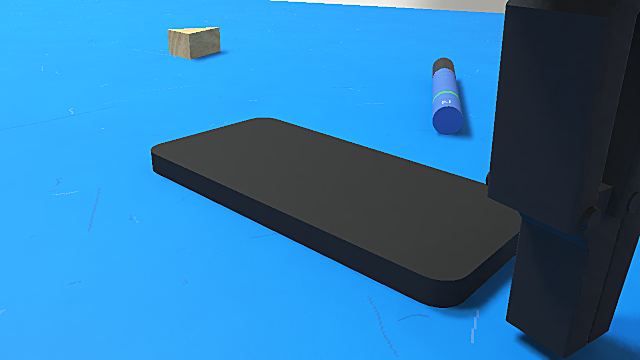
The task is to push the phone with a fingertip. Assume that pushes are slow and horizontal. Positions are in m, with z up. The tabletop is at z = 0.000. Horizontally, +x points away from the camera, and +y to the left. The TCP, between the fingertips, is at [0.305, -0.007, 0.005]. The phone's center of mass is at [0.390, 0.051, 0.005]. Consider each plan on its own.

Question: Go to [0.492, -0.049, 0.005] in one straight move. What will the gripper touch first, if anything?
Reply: The phone

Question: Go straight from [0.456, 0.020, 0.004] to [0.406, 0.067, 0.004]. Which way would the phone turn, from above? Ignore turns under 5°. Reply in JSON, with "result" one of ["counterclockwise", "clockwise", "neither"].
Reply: {"result": "counterclockwise"}

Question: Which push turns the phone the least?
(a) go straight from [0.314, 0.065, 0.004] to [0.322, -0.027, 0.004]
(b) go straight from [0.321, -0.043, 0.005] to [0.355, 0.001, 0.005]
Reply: (b)

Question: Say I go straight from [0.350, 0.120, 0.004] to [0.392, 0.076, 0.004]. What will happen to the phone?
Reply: It slides, and turns clockwise by about 15° (seen from above).

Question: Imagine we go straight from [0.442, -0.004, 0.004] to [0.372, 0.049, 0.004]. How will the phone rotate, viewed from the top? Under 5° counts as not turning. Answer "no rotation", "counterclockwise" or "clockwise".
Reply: clockwise

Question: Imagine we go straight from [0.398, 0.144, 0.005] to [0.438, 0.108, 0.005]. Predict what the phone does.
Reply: It slides, and turns clockwise by about 20° (seen from above).
